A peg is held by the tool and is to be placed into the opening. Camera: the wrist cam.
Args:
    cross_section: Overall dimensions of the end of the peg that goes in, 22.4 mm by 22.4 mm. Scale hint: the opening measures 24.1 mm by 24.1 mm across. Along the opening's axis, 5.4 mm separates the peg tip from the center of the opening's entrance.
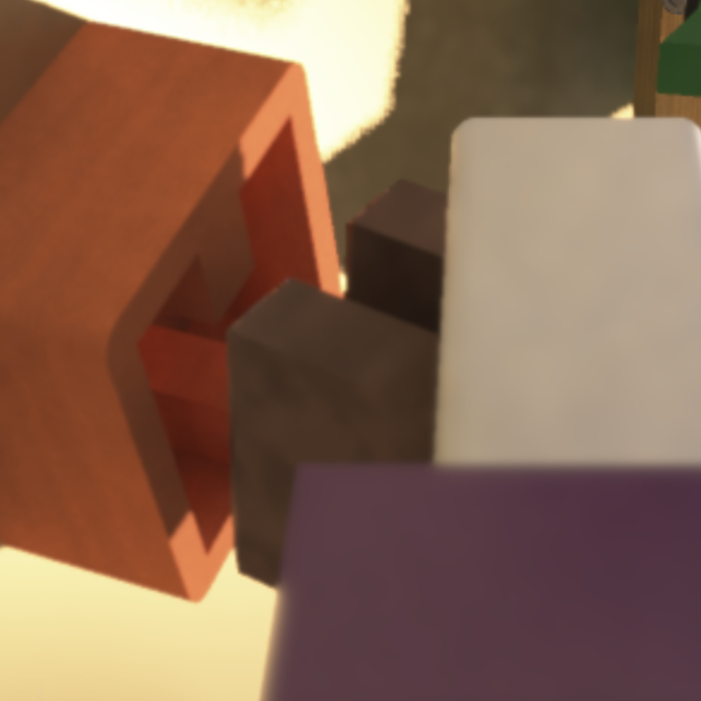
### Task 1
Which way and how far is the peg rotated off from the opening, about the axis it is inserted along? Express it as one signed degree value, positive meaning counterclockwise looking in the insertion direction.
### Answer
-12°

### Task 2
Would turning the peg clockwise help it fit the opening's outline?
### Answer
No.

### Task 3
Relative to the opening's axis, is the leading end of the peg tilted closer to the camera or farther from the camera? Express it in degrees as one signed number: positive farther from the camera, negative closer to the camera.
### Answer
3

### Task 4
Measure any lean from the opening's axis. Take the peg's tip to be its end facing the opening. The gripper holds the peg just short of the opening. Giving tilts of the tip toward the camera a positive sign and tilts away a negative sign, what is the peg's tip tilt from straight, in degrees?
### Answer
-3°

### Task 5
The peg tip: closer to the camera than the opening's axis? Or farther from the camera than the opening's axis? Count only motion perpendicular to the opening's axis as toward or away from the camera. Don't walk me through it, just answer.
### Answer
closer
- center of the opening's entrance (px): [247, 341]

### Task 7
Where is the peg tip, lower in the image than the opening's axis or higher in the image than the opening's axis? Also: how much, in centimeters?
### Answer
0.10 cm lower

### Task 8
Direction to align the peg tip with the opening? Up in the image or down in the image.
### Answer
up

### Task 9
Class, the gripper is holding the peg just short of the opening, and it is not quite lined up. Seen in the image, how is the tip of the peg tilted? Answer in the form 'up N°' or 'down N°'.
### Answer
up 7°

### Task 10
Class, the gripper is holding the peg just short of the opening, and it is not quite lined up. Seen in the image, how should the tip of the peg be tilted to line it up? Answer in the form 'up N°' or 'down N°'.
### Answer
down 7°
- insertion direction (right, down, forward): [-0.94, -0.25, 0.22]
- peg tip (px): [306, 370]
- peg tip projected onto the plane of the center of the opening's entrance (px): [240, 353]
